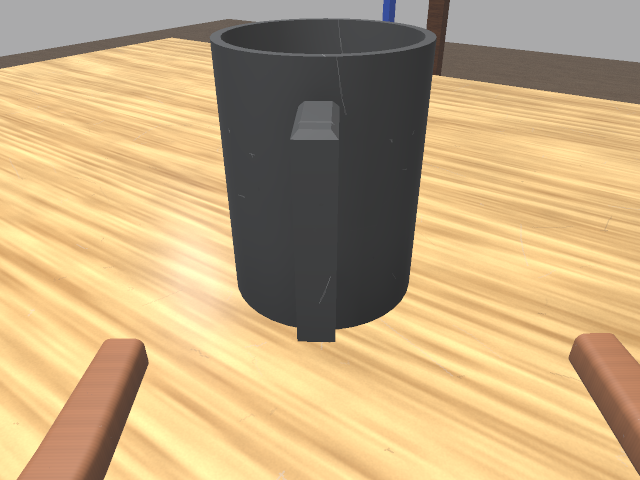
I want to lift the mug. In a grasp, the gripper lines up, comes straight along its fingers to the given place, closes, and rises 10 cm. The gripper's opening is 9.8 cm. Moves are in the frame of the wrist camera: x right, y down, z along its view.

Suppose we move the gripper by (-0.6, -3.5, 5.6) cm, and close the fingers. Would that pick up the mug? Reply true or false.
true

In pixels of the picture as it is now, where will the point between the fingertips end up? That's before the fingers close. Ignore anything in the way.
(328, 213)

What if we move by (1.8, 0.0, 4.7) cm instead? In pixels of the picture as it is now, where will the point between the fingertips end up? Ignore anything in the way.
(403, 318)

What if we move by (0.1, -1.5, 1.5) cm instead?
(360, 280)

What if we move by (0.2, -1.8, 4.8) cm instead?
(353, 262)

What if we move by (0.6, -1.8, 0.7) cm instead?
(383, 269)

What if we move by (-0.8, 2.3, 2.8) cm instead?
(322, 409)

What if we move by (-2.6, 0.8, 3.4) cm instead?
(264, 352)
